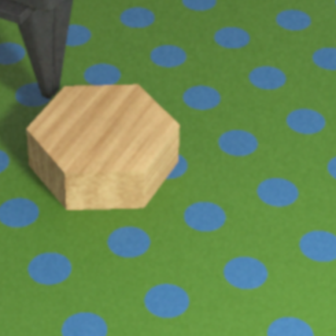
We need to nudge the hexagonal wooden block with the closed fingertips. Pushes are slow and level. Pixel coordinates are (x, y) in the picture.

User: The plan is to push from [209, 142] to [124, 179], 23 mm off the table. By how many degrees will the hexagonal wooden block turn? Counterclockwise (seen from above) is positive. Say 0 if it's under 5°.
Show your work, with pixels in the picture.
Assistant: In the picture, it goes mostly left.
The center of mass is at [103, 145]. Projected to the push's height, it's at [103, 135].
The push's line passes below the center of mass.
Pushing left, below the center of mass, turns it clockwise.
Answer: -18
